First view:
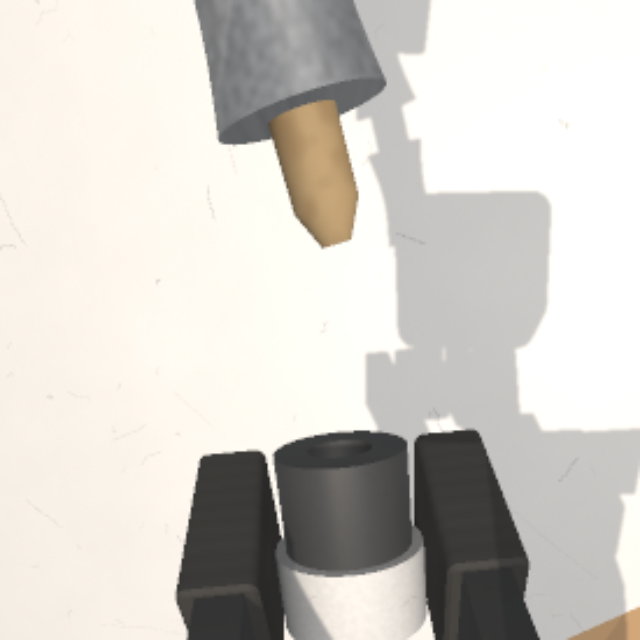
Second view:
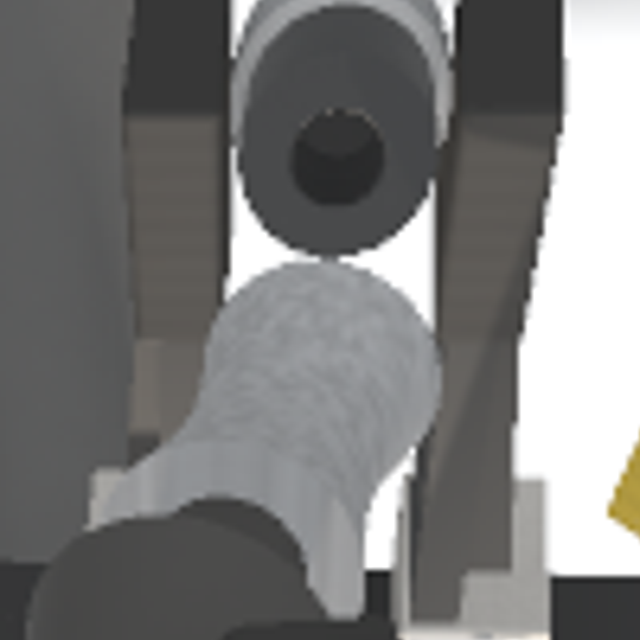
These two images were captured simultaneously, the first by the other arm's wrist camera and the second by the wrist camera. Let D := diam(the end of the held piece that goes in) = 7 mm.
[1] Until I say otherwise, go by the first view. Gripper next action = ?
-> Swing the held piece's tail end 11 degrees right, pivoting on its tip. Shift the held piece 2 mm left and 3 mm to the far side. Then push it straight in.
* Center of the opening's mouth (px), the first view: (340,448)
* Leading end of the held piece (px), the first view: (337,243)
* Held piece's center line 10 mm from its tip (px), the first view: (307,136)
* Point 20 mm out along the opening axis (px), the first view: (323,274)
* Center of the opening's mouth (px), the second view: (337,159)
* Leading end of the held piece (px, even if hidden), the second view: (354,307)
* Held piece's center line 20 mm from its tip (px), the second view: (295,430)
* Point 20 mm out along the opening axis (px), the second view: (333,255)
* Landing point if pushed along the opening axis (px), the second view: (356,193)
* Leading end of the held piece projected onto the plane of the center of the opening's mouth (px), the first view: (355,453)
